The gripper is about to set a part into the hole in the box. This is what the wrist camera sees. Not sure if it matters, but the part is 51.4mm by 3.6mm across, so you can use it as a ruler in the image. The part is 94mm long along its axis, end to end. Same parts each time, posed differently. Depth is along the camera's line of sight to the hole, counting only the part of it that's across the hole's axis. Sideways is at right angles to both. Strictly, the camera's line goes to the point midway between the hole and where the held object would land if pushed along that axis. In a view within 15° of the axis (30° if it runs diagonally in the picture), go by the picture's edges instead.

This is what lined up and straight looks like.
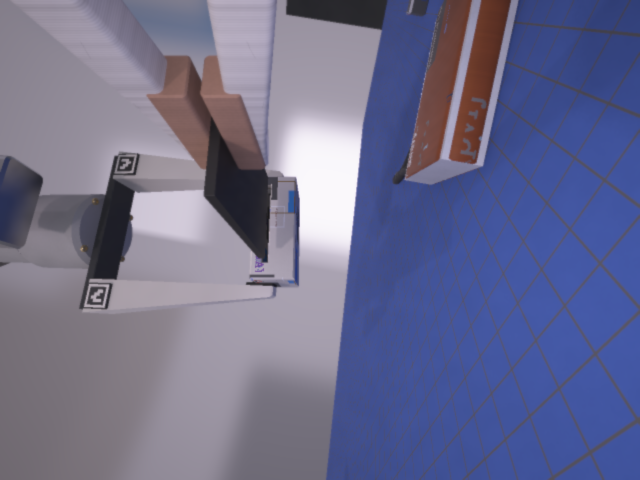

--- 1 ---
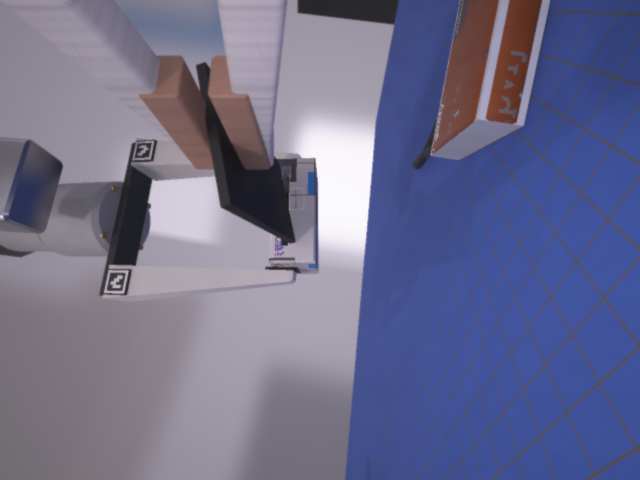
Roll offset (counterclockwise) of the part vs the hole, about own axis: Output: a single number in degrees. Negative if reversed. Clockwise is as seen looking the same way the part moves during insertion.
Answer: 12
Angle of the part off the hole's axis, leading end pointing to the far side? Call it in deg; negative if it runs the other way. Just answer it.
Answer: 5
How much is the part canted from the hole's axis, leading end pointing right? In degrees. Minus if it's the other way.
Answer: 8
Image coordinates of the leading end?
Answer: (284, 202)
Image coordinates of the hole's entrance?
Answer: (285, 204)

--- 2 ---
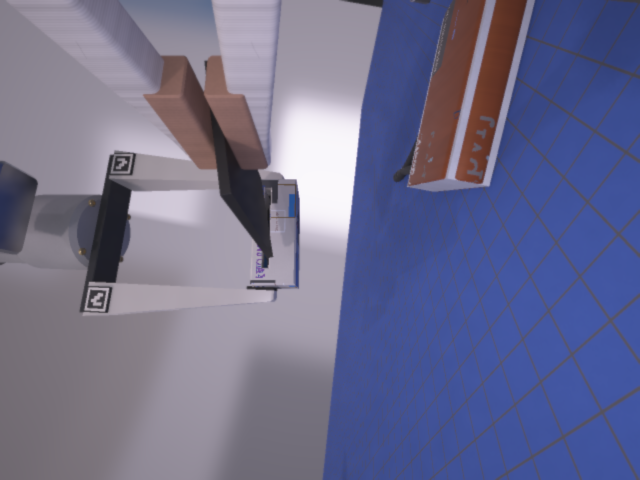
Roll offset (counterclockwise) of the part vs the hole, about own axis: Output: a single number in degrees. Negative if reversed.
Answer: 11
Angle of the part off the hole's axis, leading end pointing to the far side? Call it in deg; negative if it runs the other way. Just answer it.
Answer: -3
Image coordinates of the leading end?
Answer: (264, 216)
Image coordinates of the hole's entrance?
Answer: (266, 226)

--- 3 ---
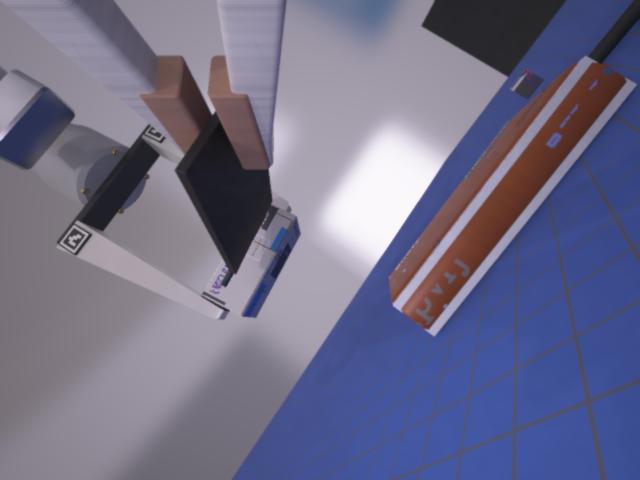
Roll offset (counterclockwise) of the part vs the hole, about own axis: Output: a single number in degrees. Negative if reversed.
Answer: 7
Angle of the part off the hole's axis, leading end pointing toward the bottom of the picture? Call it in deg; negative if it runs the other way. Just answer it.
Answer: 10
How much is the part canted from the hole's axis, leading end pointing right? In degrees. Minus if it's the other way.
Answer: -4
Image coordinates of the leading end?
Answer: (252, 235)
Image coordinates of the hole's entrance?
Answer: (244, 247)

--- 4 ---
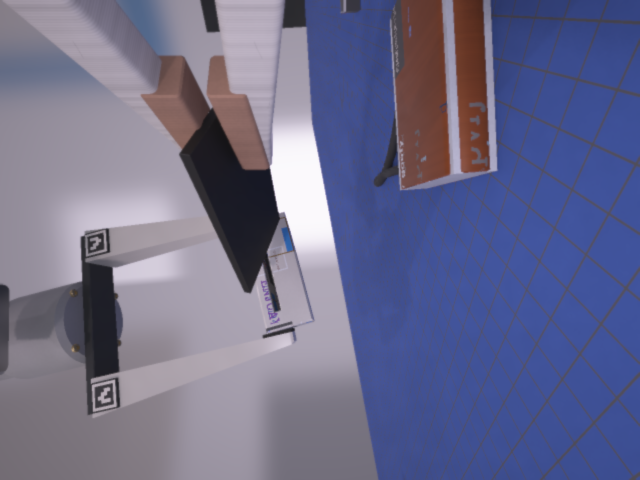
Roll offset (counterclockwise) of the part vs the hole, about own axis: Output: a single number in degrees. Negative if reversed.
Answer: -29
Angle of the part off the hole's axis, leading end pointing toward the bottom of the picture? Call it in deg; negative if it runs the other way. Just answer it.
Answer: 19
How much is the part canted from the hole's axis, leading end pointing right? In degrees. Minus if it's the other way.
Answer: 1
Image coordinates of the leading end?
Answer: (263, 253)
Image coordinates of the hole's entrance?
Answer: (267, 267)

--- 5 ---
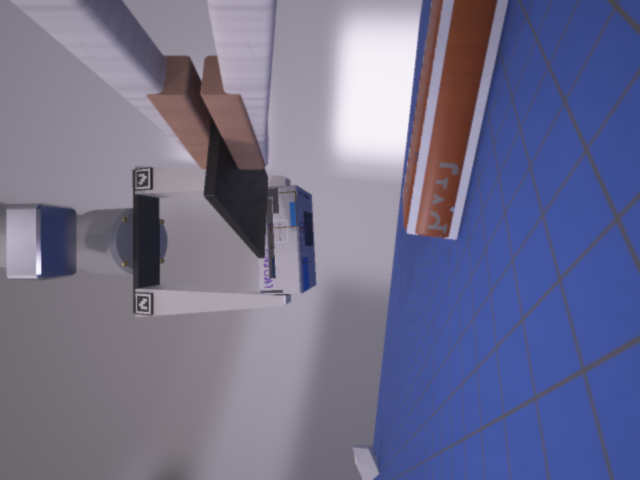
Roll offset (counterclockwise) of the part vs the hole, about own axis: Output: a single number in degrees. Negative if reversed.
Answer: -1
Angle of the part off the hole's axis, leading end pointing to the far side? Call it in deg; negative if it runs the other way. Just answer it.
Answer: 10
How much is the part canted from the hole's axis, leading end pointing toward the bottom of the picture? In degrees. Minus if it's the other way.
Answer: 16
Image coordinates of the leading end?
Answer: (263, 216)
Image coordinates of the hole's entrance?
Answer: (270, 237)

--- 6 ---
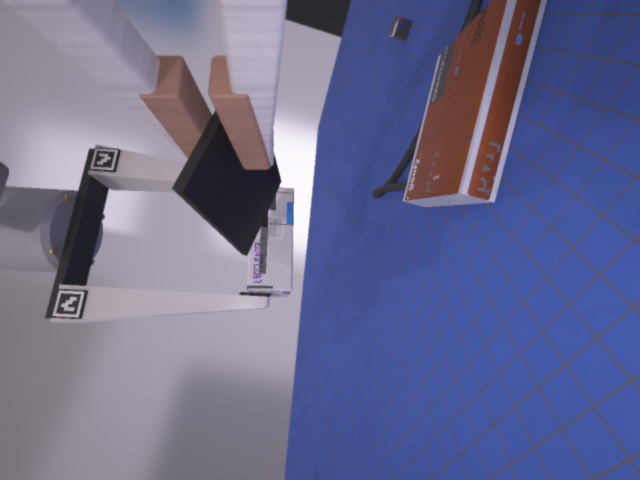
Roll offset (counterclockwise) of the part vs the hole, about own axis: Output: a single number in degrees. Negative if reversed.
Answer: -22
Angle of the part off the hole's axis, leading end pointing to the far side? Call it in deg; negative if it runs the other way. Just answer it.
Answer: 0
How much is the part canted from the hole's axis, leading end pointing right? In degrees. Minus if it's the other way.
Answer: 10
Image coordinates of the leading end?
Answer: (262, 216)
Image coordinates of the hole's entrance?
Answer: (264, 232)
